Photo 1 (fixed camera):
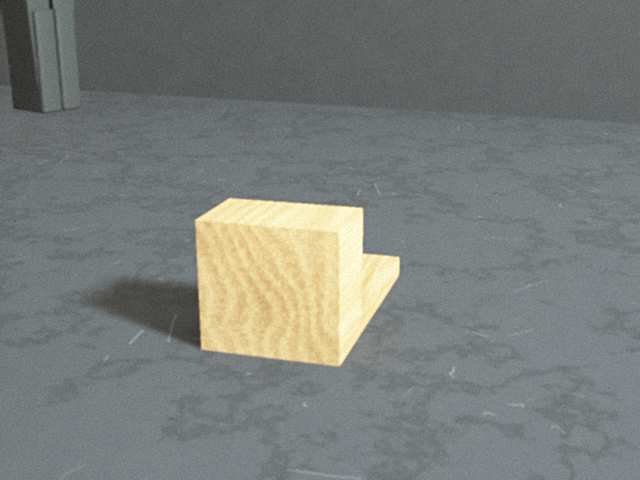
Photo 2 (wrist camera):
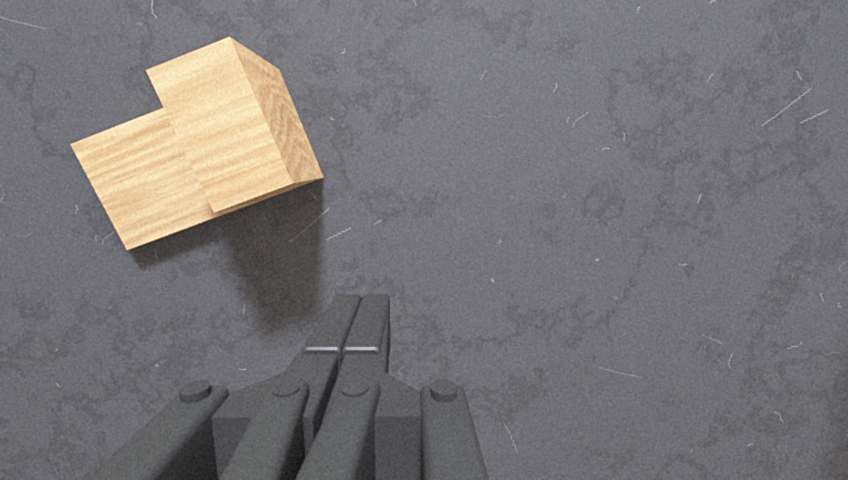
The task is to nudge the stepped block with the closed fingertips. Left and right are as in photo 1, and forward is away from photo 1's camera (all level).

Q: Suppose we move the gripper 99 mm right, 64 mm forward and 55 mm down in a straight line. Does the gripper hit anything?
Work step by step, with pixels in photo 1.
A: Path of the gripper's tip: (47, 108) to (323, 208)
Height above the table: 95 mm to 39 mm
Nothing is in the way.
Answer: No
